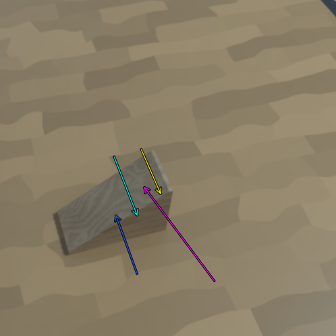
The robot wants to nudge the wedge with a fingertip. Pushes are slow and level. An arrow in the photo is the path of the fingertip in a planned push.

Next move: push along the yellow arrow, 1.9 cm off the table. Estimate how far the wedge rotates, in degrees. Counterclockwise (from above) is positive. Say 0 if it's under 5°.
-38
